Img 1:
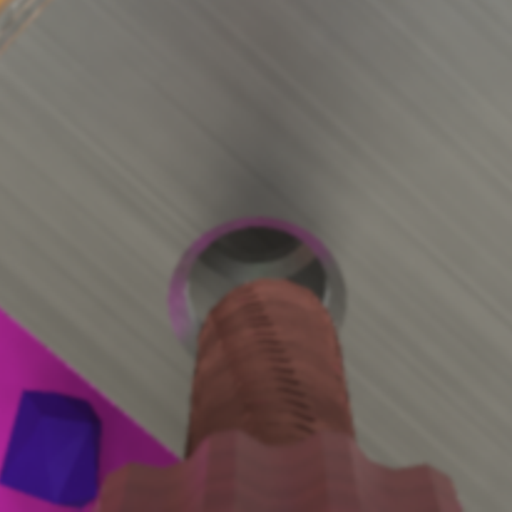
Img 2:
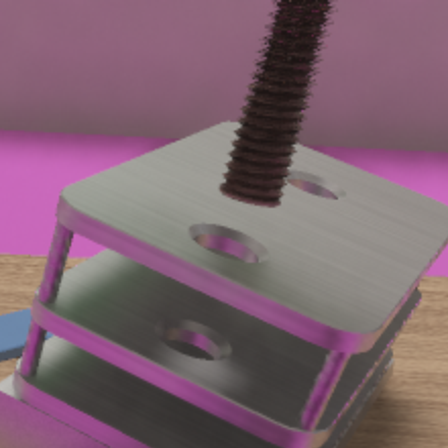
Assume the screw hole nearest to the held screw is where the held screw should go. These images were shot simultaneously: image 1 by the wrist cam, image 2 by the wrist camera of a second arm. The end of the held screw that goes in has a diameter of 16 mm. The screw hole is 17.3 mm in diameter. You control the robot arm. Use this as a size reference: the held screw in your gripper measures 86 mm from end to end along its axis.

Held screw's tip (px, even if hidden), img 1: (268, 347)
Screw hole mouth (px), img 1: (257, 301)
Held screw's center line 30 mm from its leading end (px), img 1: (271, 457)
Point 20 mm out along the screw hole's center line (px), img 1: (258, 386)
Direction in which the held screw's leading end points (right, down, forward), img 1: [0.00, -0.02, 1.00]
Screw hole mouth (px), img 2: (228, 242)
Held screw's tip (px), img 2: (249, 198)
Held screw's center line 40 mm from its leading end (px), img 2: (299, 20)
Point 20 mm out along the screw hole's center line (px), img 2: (257, 165)
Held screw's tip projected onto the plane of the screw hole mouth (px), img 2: (232, 242)
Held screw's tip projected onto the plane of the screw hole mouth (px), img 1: (267, 300)
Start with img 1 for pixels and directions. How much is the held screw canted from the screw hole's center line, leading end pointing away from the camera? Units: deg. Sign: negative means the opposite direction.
8.8
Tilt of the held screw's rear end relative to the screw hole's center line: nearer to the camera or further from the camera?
Nearer
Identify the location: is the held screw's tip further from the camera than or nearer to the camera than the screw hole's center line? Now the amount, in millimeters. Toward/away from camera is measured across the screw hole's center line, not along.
Nearer, 0.1 mm
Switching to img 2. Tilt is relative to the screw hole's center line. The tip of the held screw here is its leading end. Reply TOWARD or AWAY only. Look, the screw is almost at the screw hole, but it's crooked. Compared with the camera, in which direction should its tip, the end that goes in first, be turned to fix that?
AWAY
